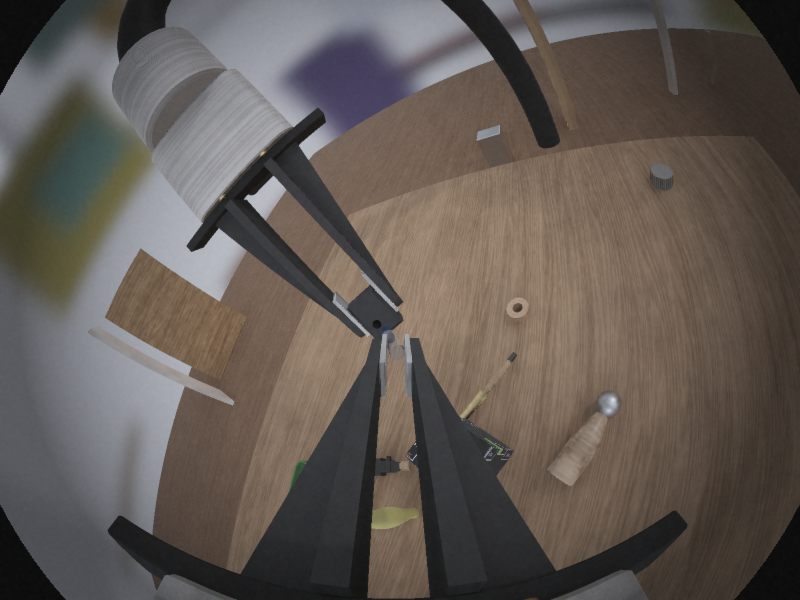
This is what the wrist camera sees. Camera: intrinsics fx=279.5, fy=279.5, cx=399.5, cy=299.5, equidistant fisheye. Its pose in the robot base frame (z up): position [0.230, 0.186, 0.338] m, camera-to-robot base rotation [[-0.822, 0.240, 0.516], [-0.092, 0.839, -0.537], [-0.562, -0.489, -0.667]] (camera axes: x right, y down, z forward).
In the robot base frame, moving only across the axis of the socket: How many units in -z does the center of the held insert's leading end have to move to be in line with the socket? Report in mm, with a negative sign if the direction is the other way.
-3.2
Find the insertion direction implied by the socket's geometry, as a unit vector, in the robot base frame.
[0.52, -0.70, -0.49]
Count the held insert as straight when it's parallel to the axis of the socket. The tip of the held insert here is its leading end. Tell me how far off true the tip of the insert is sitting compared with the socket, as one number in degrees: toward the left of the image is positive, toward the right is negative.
7°
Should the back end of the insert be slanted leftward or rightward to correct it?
It should be slanted leftward.
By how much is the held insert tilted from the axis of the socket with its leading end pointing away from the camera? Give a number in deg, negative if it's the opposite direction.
0
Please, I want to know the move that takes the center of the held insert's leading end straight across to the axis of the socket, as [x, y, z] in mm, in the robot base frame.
[4.0, 0.8, 3.2]
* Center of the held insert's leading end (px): (385, 330)
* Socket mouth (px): (376, 324)
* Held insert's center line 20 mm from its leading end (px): (392, 342)
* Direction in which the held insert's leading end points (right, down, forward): [-0.21, -0.22, 0.95]
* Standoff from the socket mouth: 11.4 mm
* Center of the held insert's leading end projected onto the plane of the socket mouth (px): (385, 324)
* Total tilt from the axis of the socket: 7°
